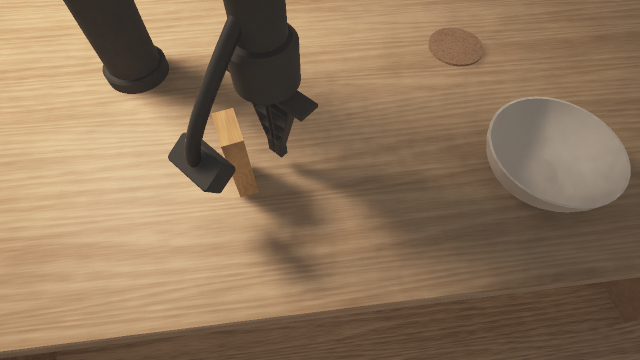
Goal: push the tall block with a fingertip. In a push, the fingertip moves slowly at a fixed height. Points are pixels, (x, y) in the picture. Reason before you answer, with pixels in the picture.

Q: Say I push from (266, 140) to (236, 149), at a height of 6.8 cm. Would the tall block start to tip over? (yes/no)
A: Center of mass: (237, 156)
The push is 6.8 cm up, and the edge of the base is 1.1 cm past the center of mass.
Tipping takes table friction over about 0.2, and most tables have more.
Answer: yes
